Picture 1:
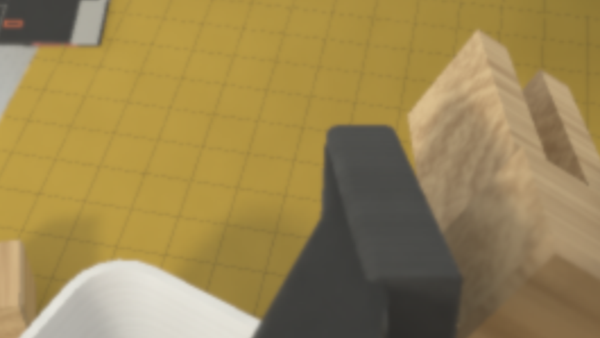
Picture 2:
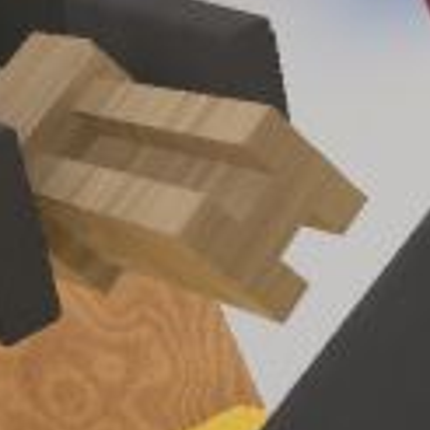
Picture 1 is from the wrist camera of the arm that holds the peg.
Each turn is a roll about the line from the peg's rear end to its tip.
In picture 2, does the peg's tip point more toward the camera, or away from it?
Toward

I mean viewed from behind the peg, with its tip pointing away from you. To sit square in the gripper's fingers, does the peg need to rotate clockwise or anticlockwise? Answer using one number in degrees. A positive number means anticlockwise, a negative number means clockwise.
31

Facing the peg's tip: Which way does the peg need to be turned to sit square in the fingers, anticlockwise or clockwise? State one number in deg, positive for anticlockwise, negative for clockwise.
-31

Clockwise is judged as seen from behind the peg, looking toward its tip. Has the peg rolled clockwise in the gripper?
Yes

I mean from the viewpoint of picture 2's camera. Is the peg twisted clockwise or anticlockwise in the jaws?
Anticlockwise
